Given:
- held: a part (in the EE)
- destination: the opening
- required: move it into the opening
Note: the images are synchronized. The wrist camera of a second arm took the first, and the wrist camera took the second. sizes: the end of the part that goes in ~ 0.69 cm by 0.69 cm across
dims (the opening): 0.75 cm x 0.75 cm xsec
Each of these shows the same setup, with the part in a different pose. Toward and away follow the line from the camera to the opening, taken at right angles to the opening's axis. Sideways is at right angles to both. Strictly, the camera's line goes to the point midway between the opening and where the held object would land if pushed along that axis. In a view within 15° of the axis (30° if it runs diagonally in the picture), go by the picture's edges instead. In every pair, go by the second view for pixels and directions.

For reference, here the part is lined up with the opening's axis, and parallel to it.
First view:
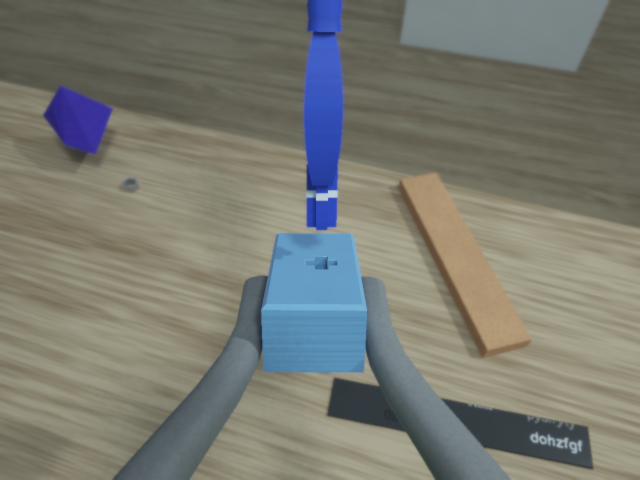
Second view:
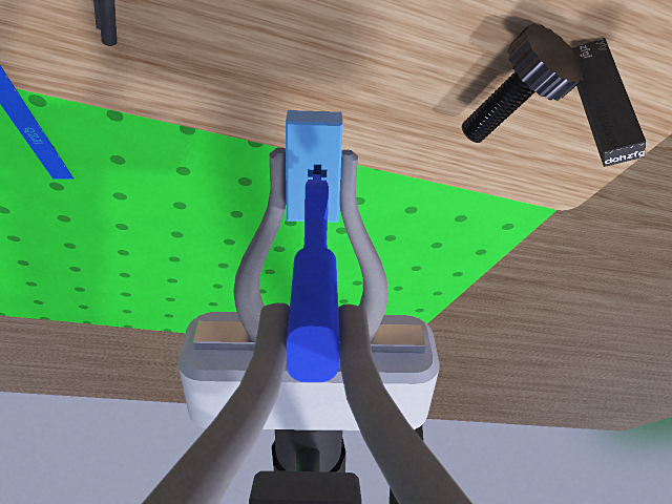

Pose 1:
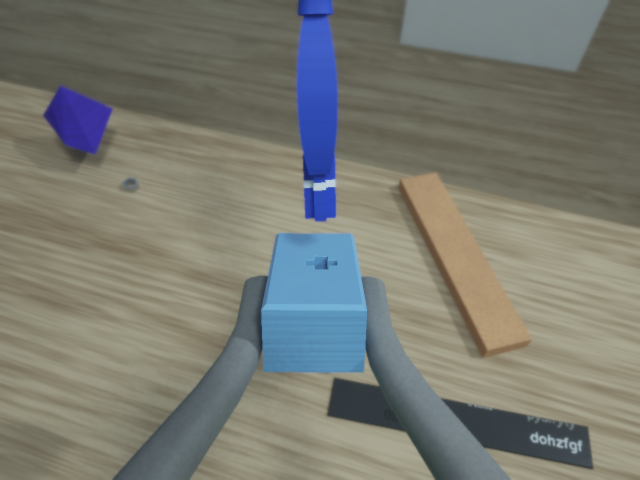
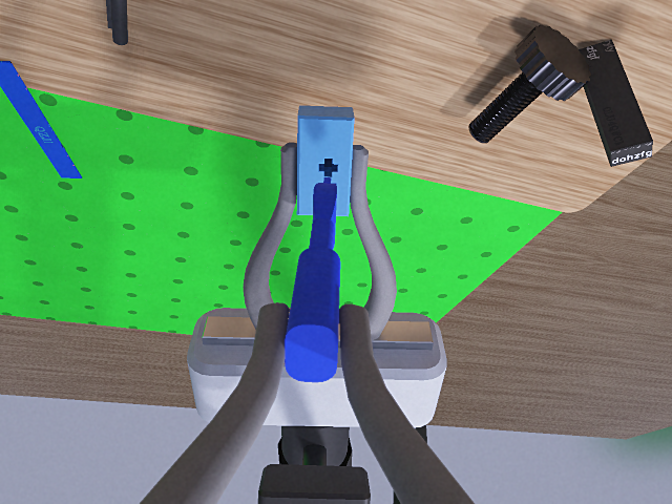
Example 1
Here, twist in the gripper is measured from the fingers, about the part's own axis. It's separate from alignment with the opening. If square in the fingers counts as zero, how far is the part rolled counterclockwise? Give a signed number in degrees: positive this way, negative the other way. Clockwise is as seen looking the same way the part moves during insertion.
0
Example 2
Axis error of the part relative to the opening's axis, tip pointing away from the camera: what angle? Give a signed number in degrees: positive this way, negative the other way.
0

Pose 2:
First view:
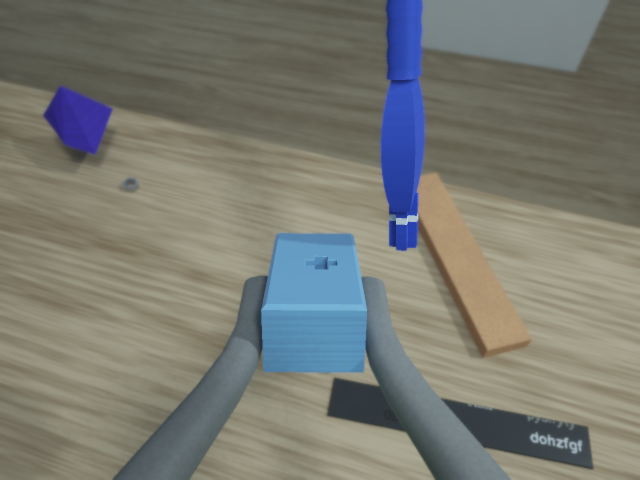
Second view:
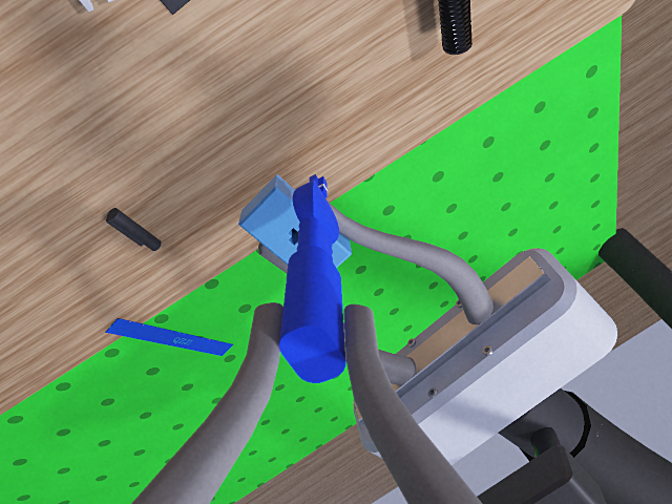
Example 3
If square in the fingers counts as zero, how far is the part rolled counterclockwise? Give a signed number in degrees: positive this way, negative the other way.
+30
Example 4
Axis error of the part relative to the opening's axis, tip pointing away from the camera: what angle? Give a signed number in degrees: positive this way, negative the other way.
-4

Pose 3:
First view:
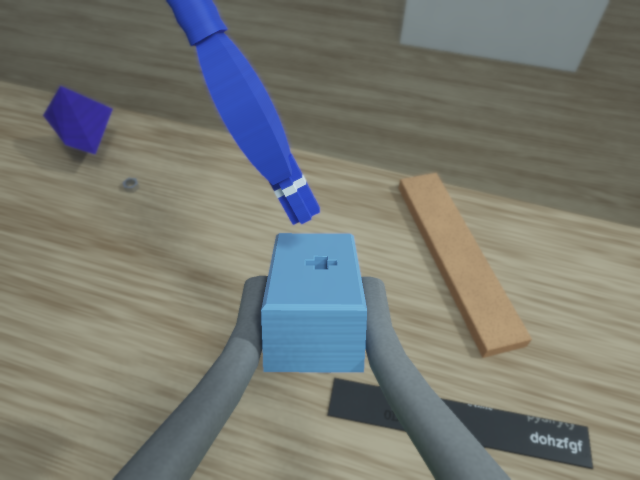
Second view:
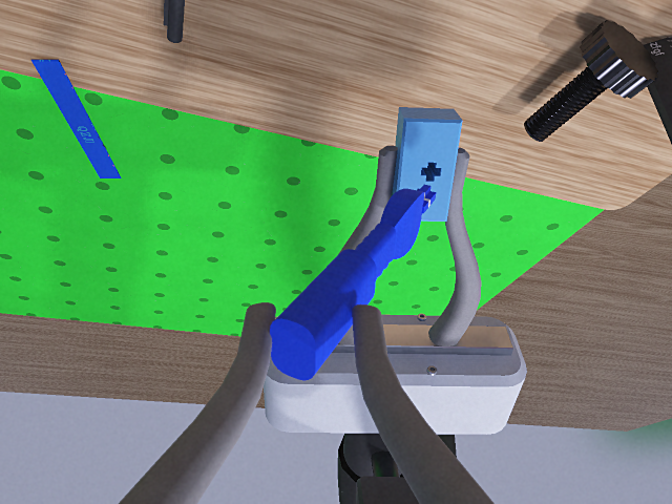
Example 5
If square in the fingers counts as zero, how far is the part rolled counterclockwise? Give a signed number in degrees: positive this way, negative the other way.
0
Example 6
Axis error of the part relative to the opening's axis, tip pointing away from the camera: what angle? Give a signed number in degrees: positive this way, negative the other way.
+13

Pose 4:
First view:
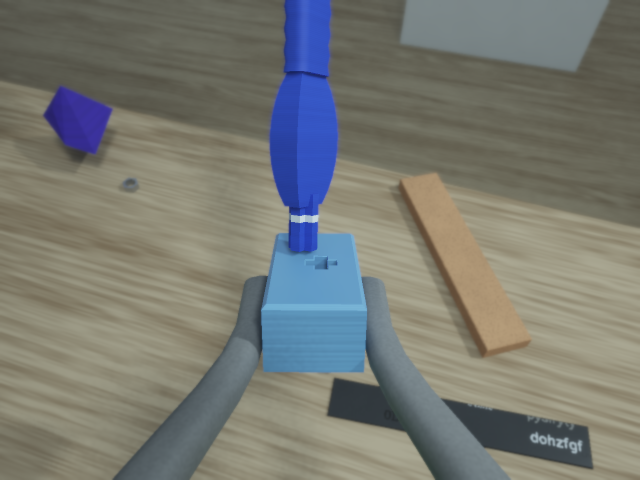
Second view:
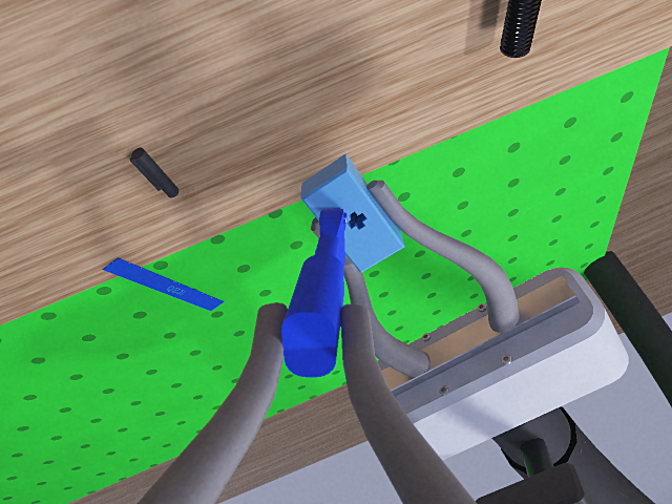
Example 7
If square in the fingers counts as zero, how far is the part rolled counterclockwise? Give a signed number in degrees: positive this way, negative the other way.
+4
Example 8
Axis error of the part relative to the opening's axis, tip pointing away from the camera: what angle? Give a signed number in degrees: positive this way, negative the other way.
+10

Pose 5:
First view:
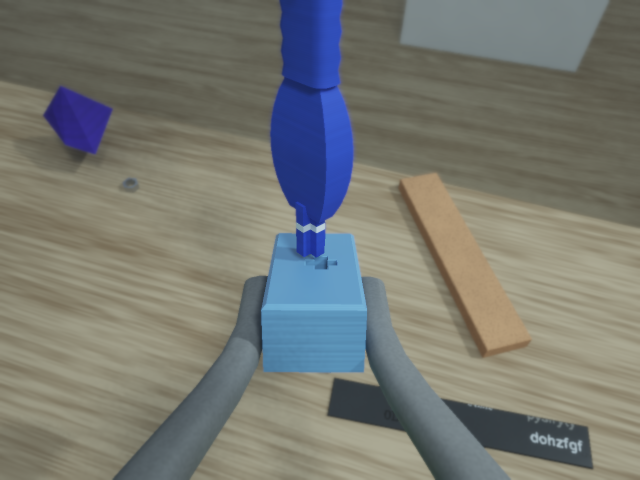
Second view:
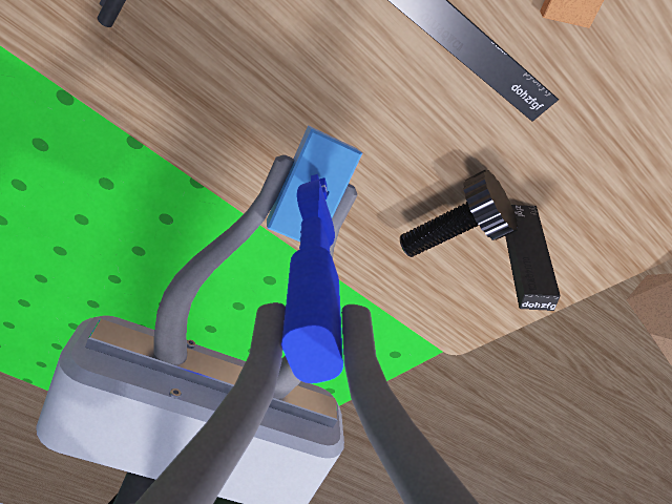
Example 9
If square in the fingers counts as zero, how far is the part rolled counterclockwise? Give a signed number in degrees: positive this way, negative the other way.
+18
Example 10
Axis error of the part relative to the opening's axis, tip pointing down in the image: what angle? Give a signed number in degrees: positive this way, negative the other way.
-12
